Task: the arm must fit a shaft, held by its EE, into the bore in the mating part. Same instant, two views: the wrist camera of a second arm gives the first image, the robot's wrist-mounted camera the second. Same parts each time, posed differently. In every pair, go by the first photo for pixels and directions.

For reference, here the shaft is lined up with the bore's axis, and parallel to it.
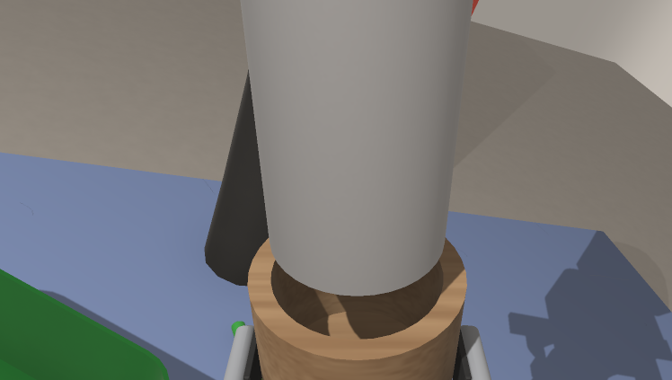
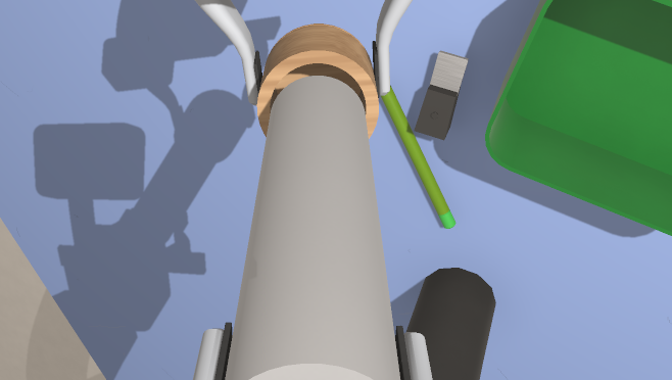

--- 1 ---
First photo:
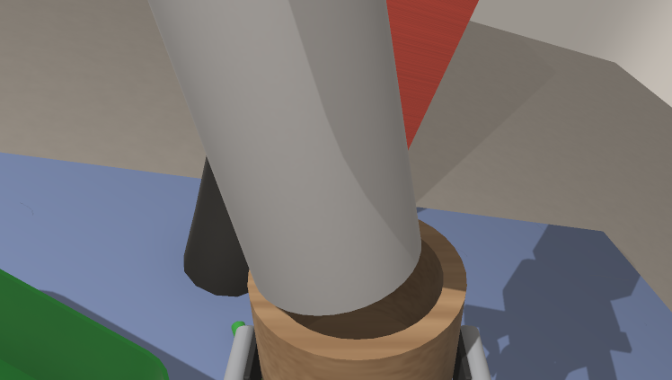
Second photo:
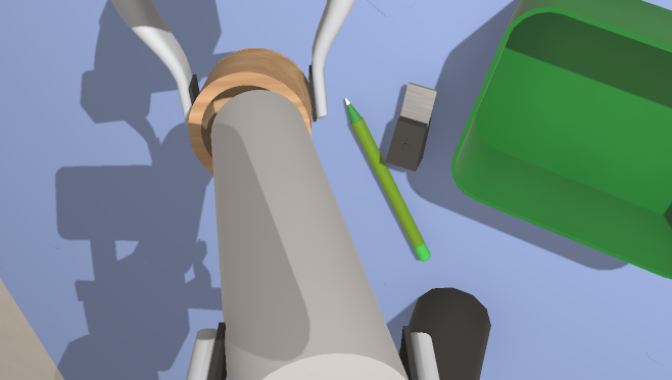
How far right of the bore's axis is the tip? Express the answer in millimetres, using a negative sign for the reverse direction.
-4
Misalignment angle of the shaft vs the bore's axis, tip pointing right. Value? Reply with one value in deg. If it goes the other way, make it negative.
+9.9
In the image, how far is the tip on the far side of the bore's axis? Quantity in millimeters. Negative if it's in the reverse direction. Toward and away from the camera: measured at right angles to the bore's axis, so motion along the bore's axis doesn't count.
0
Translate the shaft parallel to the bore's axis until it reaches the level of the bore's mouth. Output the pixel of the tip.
(336, 274)
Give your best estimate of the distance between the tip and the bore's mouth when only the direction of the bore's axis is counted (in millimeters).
5 mm

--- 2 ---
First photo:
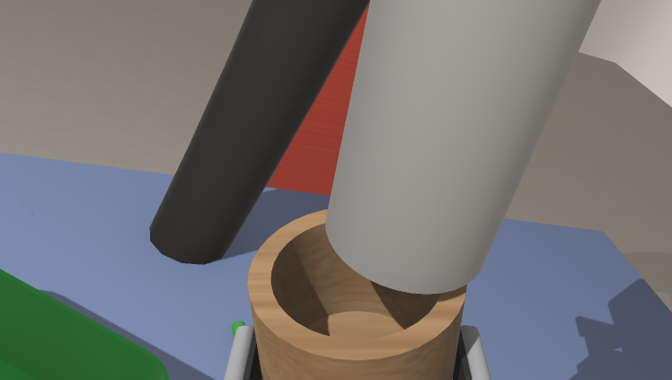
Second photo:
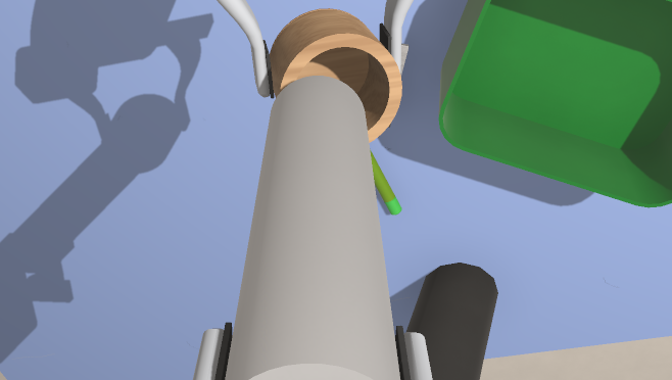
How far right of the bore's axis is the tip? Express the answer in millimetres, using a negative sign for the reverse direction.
+8
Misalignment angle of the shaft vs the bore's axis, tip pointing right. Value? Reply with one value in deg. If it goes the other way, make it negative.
-10.8
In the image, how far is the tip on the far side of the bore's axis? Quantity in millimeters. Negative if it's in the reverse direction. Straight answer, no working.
+6
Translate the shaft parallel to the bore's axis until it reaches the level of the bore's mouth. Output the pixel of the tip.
(404, 252)
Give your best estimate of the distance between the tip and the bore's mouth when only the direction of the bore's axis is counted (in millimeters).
5 mm

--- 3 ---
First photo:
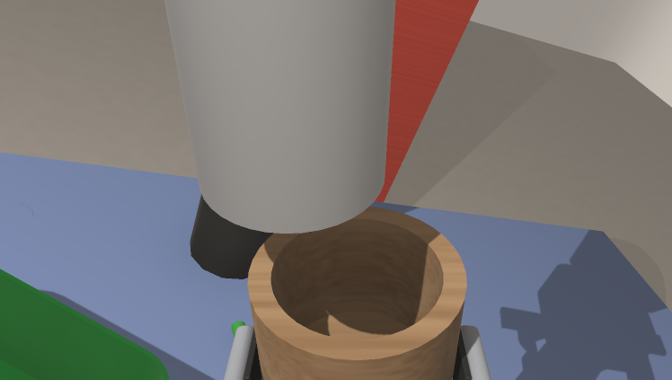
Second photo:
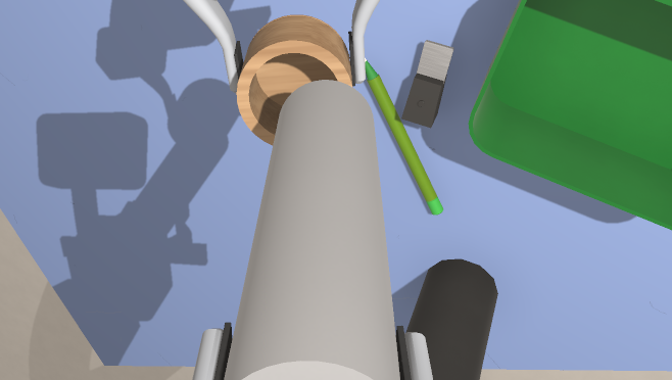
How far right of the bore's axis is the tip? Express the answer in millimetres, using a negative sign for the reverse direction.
-10
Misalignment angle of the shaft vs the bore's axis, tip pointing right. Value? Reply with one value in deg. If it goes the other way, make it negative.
-1.1
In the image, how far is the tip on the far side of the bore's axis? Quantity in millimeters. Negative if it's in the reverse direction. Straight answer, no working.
+2
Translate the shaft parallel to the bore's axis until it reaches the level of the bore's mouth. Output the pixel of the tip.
(300, 266)
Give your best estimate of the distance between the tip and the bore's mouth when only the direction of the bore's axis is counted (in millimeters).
20 mm
